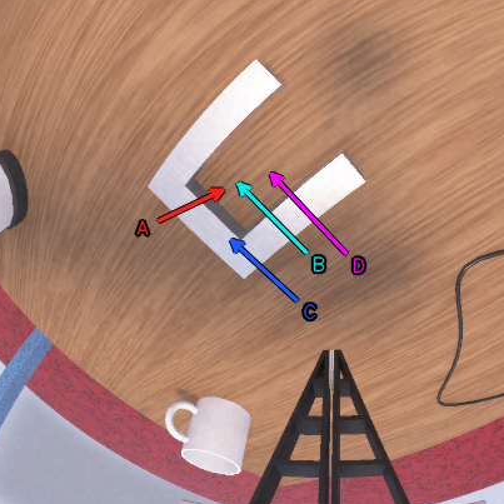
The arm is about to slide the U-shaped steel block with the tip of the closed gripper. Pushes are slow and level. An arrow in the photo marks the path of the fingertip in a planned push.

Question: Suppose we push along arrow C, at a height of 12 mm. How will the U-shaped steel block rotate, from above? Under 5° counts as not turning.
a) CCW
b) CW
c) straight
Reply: b
